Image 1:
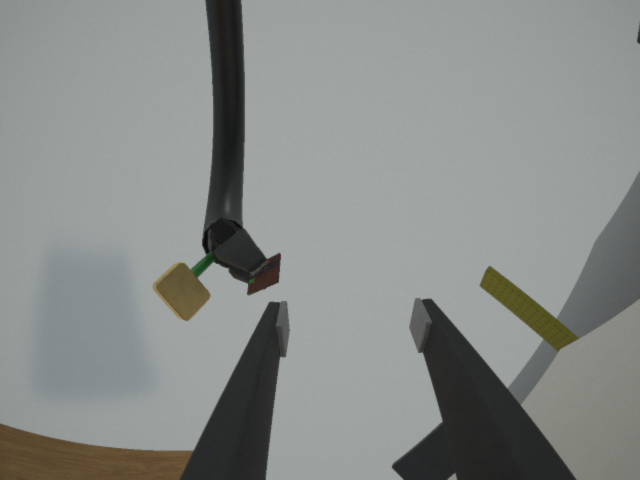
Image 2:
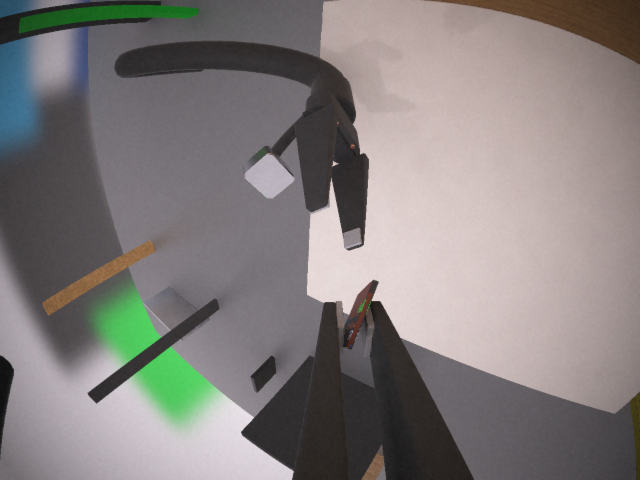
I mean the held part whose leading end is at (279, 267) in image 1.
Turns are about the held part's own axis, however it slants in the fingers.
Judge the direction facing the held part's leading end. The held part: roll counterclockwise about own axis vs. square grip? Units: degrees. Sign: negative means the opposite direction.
24
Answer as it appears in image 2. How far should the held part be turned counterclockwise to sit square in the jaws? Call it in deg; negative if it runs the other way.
24
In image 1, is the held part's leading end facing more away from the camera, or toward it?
Toward
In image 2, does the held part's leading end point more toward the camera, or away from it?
Away
